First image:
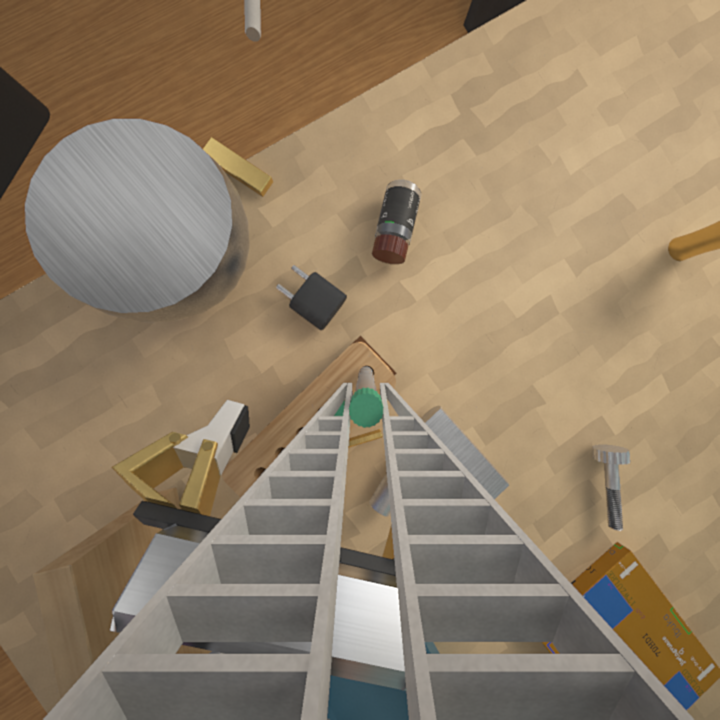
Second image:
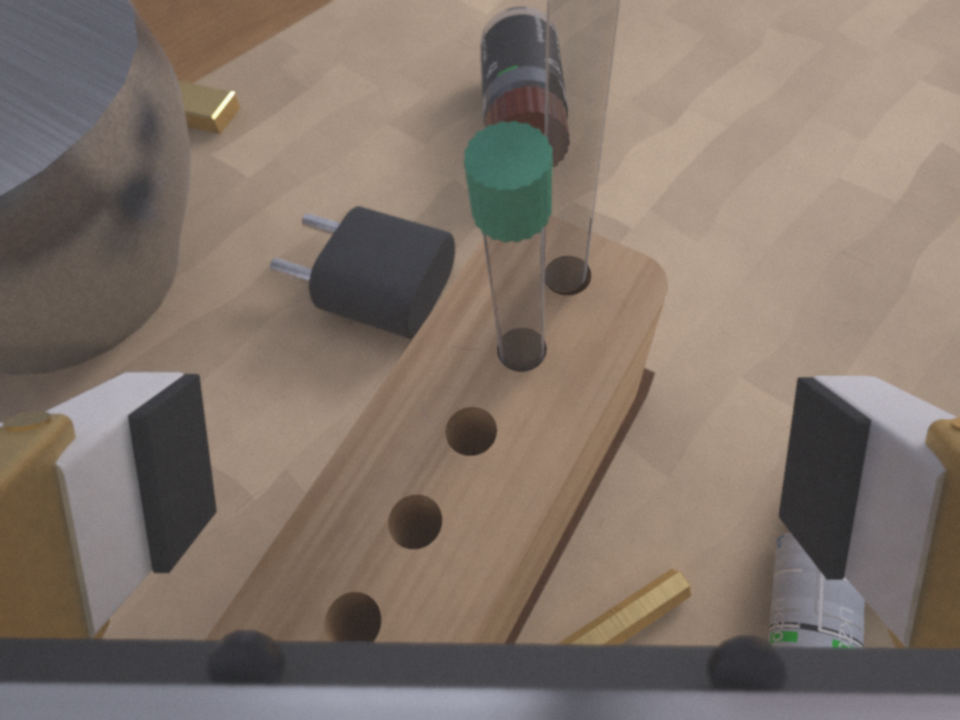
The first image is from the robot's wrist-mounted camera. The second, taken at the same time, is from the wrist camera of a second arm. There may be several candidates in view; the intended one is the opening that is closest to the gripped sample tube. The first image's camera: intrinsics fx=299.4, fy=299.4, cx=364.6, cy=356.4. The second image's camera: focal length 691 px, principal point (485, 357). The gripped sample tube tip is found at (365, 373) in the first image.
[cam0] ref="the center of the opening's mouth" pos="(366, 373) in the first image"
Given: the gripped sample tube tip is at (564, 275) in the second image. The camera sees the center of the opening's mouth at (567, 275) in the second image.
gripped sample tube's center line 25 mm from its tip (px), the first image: (365, 378)
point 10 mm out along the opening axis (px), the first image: (366, 375)
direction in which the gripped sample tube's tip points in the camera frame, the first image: [0.00, -0.07, 1.00]
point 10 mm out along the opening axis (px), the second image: (569, 245)
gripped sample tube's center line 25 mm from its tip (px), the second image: (570, 192)
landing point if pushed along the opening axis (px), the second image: (564, 275)
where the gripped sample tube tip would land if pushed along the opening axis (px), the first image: (365, 372)

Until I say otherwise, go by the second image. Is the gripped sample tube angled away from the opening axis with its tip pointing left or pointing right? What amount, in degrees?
1° left

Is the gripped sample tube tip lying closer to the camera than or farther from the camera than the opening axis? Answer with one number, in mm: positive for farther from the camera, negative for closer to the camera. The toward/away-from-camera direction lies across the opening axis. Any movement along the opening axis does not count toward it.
-0.2
